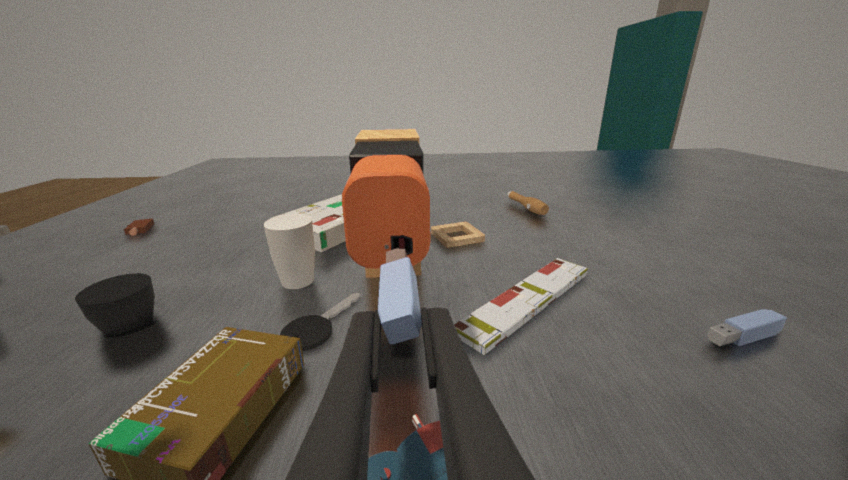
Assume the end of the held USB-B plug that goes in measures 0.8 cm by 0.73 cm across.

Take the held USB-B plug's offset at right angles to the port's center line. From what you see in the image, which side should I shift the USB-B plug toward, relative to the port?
The right

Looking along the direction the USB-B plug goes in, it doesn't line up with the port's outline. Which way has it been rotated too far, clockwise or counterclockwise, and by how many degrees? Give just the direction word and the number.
counterclockwise 16

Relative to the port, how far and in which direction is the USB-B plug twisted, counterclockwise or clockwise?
It's twisted 16° counterclockwise.

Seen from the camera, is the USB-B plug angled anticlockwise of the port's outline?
Yes
